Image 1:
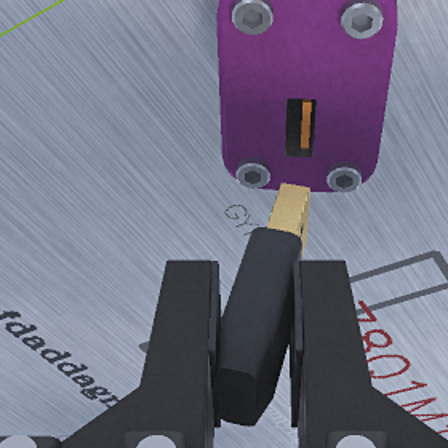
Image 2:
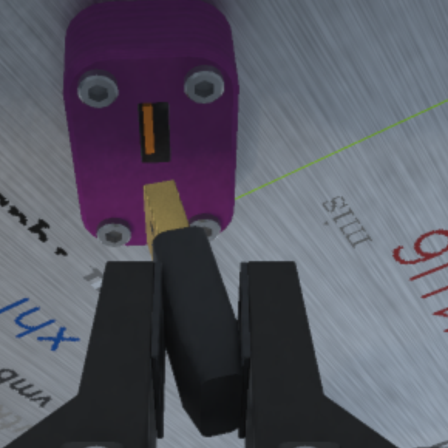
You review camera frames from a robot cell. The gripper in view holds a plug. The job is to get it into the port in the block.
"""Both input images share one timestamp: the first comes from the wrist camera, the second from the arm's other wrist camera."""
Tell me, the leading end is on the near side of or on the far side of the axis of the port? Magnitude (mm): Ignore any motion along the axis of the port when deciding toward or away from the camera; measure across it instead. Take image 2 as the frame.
near side, 1 mm
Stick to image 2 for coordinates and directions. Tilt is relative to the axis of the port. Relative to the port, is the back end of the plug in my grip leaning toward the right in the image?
Yes
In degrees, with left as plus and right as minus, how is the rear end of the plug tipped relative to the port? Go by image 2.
-11°
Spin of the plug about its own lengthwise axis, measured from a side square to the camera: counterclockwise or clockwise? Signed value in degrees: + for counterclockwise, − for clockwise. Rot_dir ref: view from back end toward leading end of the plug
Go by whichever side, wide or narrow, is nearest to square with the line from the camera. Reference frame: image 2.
-10
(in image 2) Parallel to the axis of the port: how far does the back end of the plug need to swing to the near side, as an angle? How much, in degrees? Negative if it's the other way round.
0
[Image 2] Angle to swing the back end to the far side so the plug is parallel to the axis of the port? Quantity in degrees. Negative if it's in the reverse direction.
0
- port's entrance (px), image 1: (300, 128)
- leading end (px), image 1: (294, 212)
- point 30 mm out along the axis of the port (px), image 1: (293, 267)
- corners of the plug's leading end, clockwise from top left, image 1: (281, 181), (311, 186), (307, 241), (279, 236)
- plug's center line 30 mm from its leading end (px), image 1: (245, 371)
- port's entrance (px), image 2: (154, 133)
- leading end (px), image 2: (159, 211)
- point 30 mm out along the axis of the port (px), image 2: (161, 279)
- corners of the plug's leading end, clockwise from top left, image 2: (142, 184), (174, 178), (176, 237), (146, 242)
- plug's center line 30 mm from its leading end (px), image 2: (212, 378)
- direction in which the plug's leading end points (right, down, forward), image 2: [-0.25, -0.77, 0.59]
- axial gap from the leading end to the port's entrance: 18 mm
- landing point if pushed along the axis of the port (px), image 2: (155, 128)
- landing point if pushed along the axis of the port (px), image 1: (298, 133)
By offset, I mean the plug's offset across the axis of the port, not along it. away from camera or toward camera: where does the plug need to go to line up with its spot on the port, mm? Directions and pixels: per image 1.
toward camera, 1 mm
